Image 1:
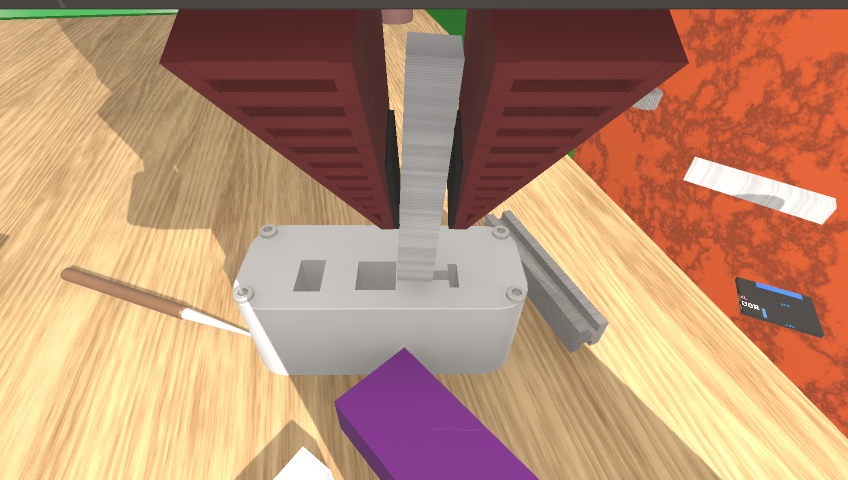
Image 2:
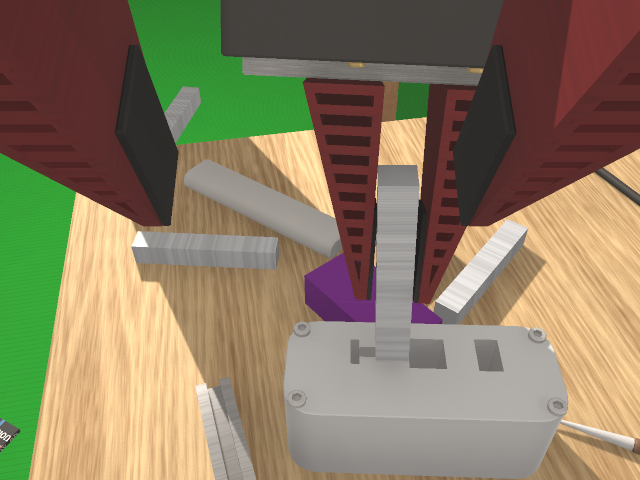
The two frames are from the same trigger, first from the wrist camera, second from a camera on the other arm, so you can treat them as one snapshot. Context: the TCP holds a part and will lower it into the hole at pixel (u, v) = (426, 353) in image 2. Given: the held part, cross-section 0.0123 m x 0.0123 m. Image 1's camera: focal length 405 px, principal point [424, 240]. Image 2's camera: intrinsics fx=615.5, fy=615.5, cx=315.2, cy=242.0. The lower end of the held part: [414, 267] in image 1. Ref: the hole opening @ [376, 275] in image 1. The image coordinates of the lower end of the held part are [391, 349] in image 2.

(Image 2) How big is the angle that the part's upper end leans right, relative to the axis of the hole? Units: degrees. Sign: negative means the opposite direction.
-3.3
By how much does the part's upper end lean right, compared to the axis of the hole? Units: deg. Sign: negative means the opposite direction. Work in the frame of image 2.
-3.3
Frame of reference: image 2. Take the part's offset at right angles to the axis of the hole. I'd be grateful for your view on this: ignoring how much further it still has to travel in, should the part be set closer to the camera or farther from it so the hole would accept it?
farther
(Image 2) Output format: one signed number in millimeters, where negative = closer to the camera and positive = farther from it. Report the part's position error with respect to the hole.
-3
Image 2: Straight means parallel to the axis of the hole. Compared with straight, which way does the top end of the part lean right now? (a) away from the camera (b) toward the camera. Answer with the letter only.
a
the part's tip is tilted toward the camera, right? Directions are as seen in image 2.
yes
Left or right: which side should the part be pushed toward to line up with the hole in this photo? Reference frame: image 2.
right
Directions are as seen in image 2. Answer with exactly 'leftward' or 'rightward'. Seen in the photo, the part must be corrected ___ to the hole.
rightward
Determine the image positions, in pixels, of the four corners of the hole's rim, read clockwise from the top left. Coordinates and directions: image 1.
[358, 261], [396, 261], [395, 290], [354, 290]
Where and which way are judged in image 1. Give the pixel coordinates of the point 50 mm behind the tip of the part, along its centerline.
[425, 149]
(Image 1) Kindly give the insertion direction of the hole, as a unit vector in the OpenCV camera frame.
[-0.03, 0.74, 0.67]
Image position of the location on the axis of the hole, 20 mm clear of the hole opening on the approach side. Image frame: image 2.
[432, 319]
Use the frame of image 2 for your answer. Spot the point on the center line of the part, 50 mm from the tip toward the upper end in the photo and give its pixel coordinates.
[395, 245]
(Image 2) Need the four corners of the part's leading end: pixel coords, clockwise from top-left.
[375, 337], [407, 337], [408, 361], [375, 361]
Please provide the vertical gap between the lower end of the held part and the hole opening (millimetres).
3 mm
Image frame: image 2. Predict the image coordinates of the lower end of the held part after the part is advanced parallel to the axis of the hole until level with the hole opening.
[390, 354]
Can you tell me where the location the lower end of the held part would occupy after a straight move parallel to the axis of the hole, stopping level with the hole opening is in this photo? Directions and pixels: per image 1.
[414, 273]
